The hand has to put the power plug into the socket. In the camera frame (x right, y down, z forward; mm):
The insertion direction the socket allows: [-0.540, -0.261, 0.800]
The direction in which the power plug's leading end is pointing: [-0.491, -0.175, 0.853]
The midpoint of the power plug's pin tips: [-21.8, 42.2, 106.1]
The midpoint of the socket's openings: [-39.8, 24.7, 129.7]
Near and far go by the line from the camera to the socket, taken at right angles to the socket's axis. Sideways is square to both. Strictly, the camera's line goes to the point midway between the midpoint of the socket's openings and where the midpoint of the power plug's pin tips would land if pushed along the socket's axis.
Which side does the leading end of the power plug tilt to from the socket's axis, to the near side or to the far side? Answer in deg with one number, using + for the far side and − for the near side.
6.4

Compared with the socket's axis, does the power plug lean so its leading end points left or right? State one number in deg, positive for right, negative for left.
0.7

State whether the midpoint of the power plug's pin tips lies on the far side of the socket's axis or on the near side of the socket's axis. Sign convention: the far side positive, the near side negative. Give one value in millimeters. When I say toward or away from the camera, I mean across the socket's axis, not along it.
8.6
